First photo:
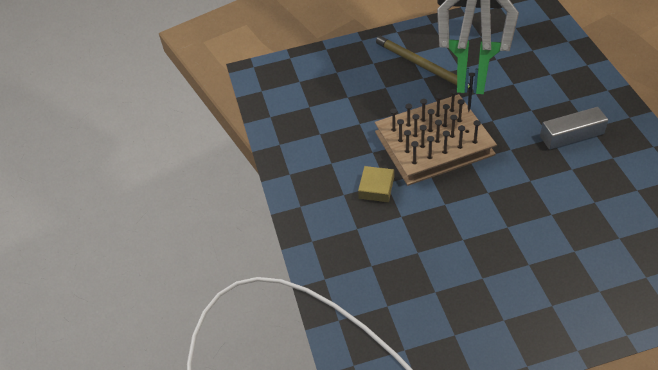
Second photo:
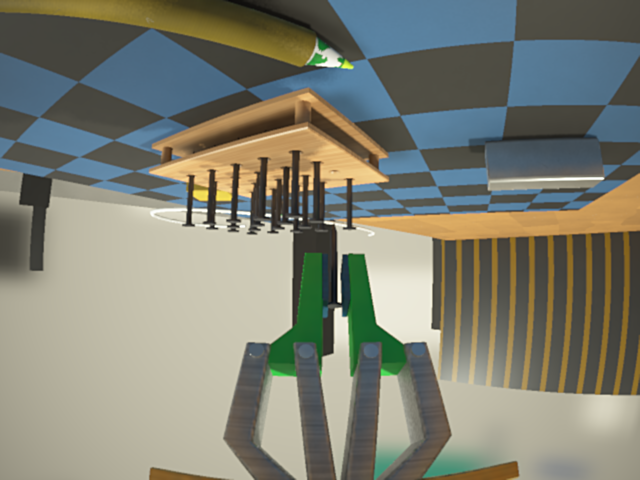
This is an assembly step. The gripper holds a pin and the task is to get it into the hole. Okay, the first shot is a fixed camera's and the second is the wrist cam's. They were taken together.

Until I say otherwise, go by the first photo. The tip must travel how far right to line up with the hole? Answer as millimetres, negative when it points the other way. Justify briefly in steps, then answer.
Tip at (468, 112), hole at (467, 130)
Gap along the axis ≈ 22.1 mm
Pushed straight in, it lands at (467, 130)
Its miss has a component of 0.3 px left
Scale that way ≈ 1.14 px/mm
Offset = 0.3 / 1.14 = 0.3 mm
So: 0.3
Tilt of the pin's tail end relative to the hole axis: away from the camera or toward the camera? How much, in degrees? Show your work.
If it were straight, the pin would be seen about 46° from end-on
It's seen about 67° from end-on
Its tail end leans 67 - 46 = 21° away from the camera, so its tip points toward the camera
So: away, 21°
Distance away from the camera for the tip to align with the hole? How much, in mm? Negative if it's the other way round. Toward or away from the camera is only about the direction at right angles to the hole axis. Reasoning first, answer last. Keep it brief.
The first photo: tip at (468, 112), hole at (467, 130)
The second photo: tip at (333, 223), hole at (334, 171)
Let g be the gap along the axis, d the offset away from the first photo's camera, and s the offset to the right in the first photo
s ≈ -0.2 mm
In the first photo it looks 16.0 mm out along the axis: 0.7 g + 0.71 d = 16.0
In the second photo it looks 21.1 mm out along the axis: 0.96 g - 0.27 d + 0.02 s = 21.1
Solving: g = 22.2 mm, d = 0.7 mm
So: -0.7
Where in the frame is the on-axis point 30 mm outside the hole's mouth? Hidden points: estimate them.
(469, 106)
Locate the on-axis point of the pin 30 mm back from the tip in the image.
(471, 79)
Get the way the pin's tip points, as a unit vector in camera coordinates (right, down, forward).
[0.01, 0.88, 0.48]
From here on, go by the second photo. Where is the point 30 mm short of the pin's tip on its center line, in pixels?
(334, 293)
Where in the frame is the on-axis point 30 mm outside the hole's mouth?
(334, 242)
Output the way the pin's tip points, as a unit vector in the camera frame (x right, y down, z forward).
[0.01, -0.90, 0.43]
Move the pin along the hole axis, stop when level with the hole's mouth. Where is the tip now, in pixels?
(334, 171)
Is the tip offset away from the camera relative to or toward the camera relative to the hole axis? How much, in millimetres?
toward, 0.7 mm
